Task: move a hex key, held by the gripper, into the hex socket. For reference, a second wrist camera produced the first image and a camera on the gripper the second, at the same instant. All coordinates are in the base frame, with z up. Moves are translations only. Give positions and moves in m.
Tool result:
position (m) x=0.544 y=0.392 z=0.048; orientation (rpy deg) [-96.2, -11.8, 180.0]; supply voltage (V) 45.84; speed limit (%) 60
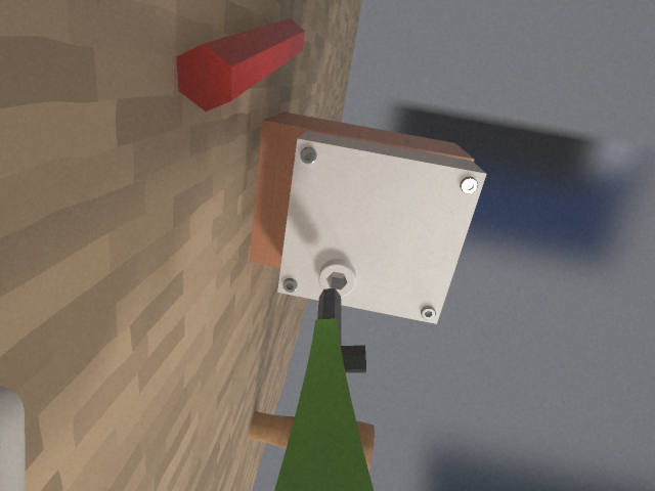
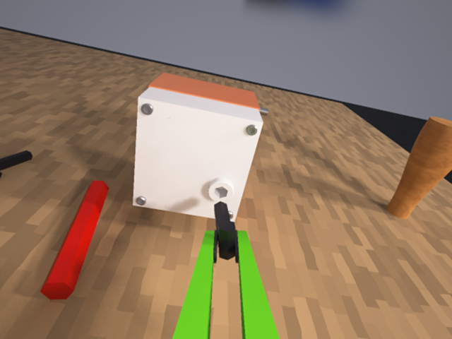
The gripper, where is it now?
x=0.544 y=0.392 z=0.048
